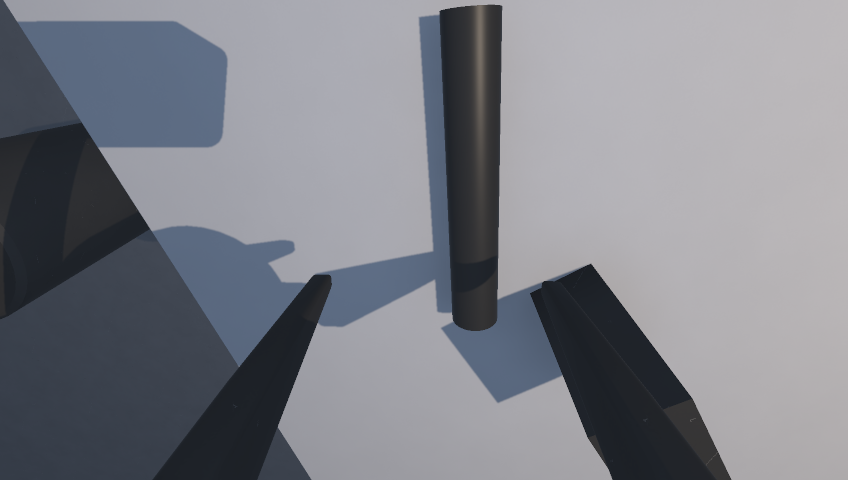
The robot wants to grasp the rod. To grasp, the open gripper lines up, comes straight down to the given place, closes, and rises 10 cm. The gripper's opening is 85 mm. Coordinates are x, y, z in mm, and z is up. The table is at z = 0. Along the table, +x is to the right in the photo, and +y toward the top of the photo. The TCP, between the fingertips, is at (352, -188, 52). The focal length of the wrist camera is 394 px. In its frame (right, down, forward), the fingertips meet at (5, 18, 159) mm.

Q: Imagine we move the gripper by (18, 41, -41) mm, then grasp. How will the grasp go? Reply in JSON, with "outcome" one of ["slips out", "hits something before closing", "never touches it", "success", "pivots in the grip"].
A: {"outcome": "success"}
